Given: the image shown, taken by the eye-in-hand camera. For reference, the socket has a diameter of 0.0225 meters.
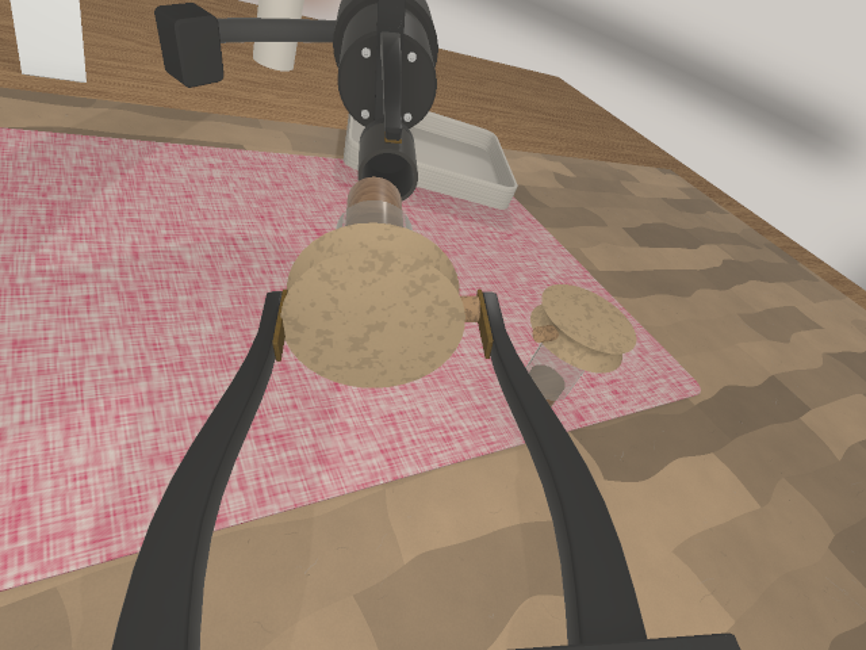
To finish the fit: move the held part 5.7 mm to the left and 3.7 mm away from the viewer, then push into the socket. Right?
Not yet. That move goes the wrong way. Swing the held part's back end 2 degrees away from the viewer, pivoting on its tip. Shift the held part 5.7 mm to the right and 3.7 mm away from the viewer. Then guide it straight in.
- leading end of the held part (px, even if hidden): (374,200)
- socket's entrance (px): (388,177)
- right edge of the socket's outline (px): (414,177)
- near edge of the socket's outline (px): (388,152)
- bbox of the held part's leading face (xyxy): [348, 177, 399, 223]
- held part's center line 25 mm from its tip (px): (374,234)
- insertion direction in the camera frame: [-0.08, -0.70, 0.71]
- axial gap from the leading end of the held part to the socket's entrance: 25.6 mm
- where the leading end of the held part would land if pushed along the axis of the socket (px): (374,169)
